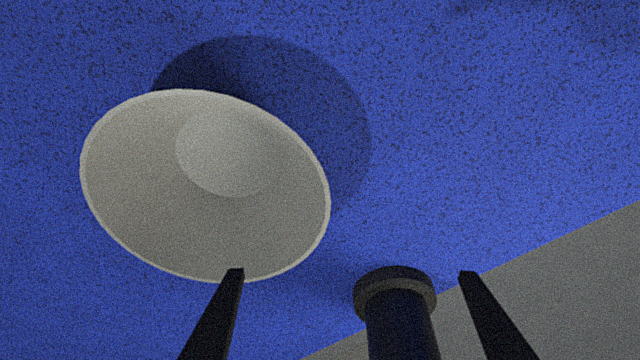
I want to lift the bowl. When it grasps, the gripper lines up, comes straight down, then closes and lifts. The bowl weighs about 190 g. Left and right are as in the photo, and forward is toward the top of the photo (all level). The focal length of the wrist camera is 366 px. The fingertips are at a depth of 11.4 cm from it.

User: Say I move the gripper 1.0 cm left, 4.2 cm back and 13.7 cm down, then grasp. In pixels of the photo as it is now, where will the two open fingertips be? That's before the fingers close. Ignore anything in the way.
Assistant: (271, 155) and (369, 156)

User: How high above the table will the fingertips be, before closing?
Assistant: 4.7 cm

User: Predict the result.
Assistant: It swings in the fingers, since they grip too far from its center of mass.

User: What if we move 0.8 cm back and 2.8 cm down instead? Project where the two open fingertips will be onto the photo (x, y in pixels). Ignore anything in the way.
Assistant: (259, 228) and (432, 230)

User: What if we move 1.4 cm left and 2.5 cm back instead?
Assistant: (213, 318) and (402, 320)
